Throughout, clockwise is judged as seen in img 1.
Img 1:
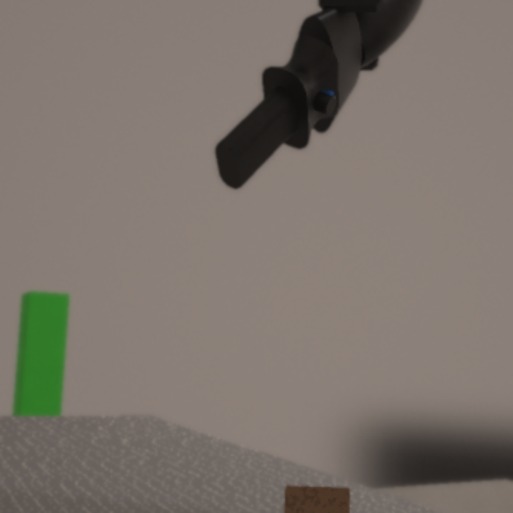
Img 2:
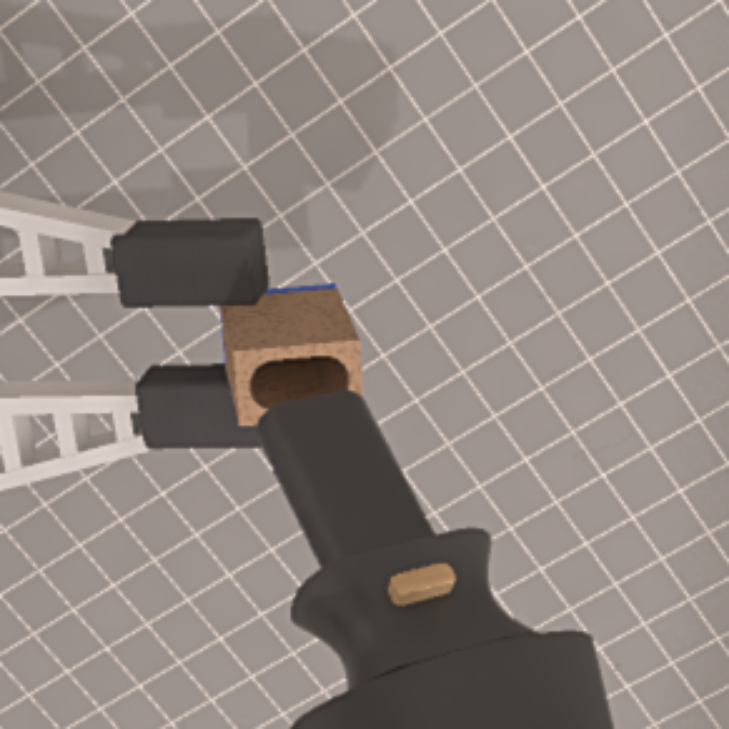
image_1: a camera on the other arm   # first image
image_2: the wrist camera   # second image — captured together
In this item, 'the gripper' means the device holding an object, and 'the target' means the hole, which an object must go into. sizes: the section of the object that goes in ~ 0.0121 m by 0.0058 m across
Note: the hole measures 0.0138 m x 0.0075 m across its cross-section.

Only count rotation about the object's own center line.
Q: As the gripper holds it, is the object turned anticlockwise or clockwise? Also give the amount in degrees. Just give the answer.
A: anticlockwise, 15 deg
